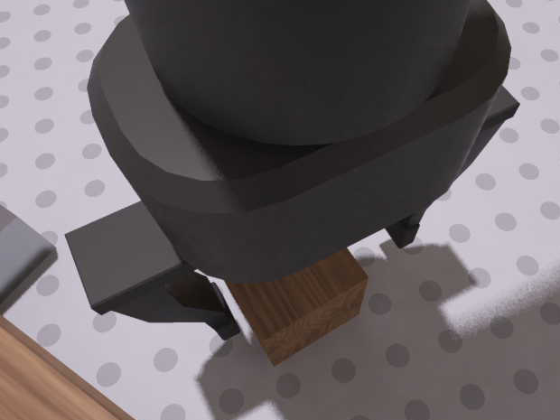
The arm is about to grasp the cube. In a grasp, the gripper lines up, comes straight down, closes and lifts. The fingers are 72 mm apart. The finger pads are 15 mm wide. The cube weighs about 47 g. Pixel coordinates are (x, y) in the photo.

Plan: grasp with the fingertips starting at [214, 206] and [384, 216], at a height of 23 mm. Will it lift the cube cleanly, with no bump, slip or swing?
No
